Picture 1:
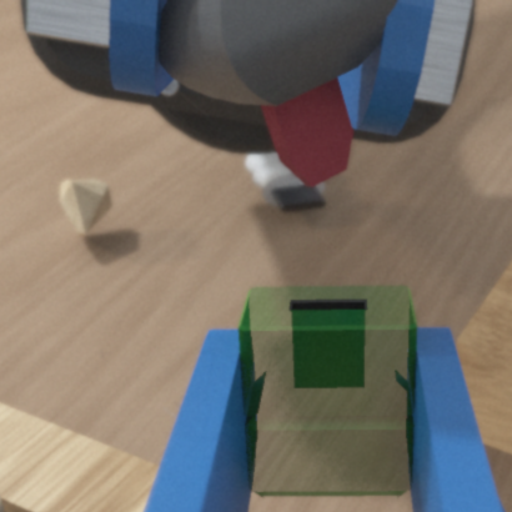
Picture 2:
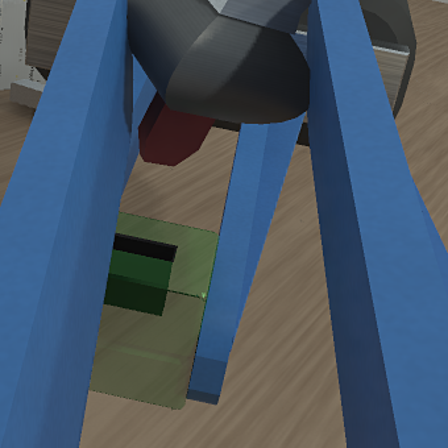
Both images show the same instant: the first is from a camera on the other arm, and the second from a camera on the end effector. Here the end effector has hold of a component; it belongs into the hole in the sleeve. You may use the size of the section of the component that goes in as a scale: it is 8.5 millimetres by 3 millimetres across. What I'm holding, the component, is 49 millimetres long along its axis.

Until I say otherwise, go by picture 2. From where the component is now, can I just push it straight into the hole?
No. Swing the component's rear end 16.8 degrees left and 3.9 degrees to the near side, pivoting on its leading end. Twist it 32.8 degrees clockwise, as seen from its rear end. Then guide it straight in.
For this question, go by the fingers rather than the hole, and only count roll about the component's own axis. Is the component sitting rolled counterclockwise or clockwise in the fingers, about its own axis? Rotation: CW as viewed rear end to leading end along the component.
Counterclockwise
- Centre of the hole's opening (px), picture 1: (328, 304)
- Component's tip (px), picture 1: (326, 177)
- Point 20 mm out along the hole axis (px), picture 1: (325, 134)
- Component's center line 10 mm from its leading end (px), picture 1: (299, 90)
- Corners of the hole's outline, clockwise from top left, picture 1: (292, 300), (364, 299), (365, 308), (291, 309)
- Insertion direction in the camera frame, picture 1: [0.02, 0.88, 0.48]
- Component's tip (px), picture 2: (157, 160)
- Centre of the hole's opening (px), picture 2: (143, 247)
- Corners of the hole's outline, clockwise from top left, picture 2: (115, 233), (175, 246), (171, 260), (110, 247)
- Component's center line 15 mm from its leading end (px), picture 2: (206, 68)
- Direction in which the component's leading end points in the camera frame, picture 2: [-0.44, 0.80, 0.41]
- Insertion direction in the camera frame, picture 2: [-0.16, 0.85, 0.50]
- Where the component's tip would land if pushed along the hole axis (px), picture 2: (142, 248)
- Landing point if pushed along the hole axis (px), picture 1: (328, 303)
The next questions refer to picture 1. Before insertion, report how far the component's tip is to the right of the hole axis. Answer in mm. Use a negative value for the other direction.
0.0
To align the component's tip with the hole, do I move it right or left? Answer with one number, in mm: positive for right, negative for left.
0.0
